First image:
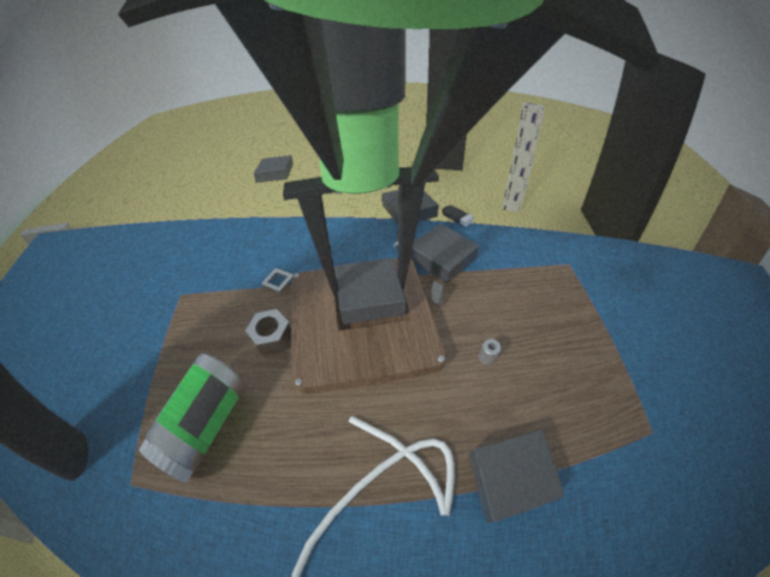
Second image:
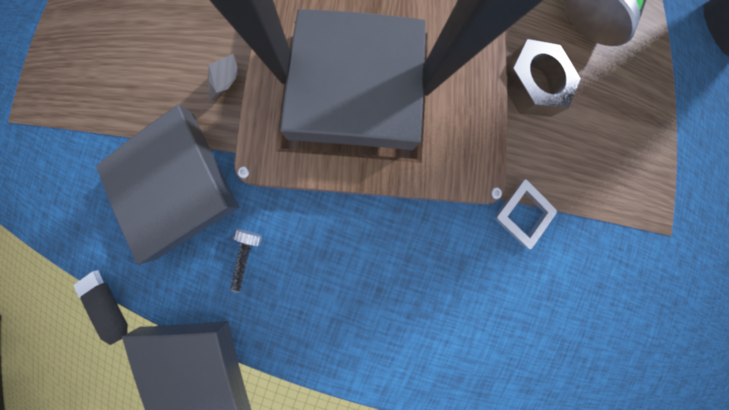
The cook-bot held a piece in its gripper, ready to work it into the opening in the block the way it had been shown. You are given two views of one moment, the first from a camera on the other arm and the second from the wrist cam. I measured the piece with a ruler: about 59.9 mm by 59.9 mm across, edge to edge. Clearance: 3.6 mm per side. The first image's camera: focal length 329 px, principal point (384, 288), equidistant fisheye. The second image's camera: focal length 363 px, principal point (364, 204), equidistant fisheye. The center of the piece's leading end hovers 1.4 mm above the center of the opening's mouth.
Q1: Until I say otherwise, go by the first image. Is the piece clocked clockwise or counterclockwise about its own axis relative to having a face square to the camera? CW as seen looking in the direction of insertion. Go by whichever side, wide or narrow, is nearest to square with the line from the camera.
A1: Counterclockwise
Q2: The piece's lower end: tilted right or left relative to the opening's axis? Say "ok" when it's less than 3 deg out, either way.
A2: ok
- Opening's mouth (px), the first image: (369, 297)
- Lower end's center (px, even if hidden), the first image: (369, 296)
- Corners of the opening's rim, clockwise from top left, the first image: (334, 279), (395, 270), (409, 318), (340, 329)
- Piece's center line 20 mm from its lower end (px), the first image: (368, 283)
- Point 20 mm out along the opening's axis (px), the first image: (368, 284)
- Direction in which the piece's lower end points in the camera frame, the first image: [0.02, 0.67, 0.74]
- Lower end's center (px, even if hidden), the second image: (355, 86)
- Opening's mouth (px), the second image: (354, 86)
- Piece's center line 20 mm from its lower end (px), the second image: (356, 70)
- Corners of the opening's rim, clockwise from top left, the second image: (296, 24), (423, 35), (418, 158), (280, 147)
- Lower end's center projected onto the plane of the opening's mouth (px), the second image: (355, 86)
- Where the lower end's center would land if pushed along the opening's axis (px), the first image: (369, 297)
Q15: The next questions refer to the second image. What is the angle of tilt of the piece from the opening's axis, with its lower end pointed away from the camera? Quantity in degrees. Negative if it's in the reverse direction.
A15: 0
